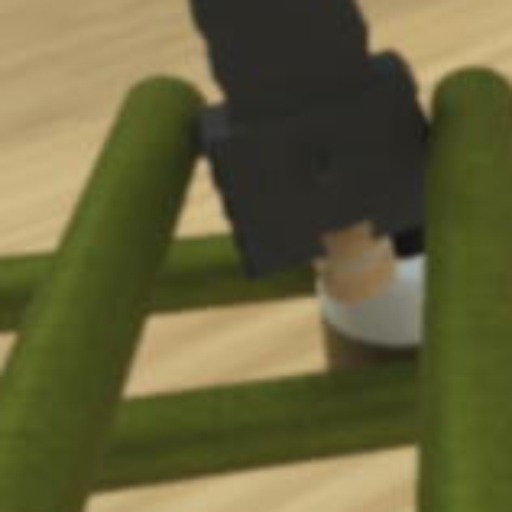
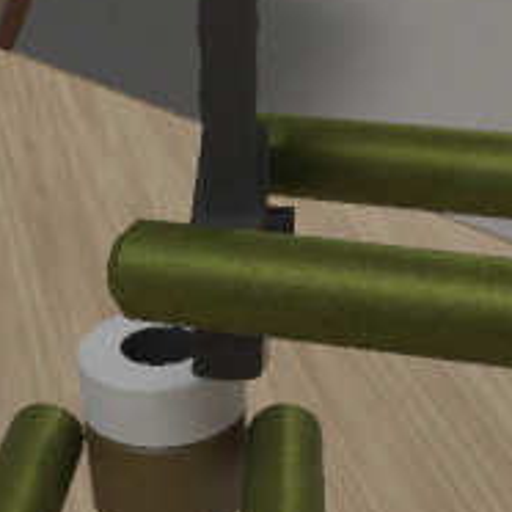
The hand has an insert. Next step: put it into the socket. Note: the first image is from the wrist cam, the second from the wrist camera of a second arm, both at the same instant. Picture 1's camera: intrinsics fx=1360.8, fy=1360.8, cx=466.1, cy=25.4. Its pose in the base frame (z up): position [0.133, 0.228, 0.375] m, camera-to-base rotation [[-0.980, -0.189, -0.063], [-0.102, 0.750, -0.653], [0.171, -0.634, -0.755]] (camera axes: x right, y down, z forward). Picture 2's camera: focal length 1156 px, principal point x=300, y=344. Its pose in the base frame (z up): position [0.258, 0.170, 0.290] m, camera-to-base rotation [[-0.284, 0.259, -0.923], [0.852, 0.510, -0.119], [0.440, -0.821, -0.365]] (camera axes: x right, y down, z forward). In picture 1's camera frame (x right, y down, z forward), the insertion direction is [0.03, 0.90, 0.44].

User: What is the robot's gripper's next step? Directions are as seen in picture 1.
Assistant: Tilt the insert's back end 10 degrees to the right and 4 degrees further from the camera, pivoting on its leading end. Move the insert 5.2 mm to the right and 10.5 mm further from the camera. Then guide it straight in.
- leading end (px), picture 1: x=359, y=276
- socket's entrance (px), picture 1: x=399, y=236
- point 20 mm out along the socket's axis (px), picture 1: x=390, y=97
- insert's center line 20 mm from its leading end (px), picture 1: x=318, y=141
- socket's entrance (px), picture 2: x=161, y=345
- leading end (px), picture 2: x=231, y=358
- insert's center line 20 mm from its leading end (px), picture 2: x=231, y=222
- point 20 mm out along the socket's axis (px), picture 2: x=151, y=200
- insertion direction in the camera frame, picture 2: [0.00, 0.87, 0.49]
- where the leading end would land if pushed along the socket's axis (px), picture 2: x=232, y=372
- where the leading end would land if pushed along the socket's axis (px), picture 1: x=360, y=290
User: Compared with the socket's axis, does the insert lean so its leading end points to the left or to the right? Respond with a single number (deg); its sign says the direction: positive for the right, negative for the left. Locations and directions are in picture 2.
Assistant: -1
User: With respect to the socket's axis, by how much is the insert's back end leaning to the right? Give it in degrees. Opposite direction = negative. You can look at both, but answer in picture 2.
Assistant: +1
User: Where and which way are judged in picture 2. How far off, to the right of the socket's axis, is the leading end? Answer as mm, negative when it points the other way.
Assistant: +8.7
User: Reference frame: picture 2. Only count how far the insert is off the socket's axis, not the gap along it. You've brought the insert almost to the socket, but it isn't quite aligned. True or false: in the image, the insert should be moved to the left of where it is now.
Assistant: True
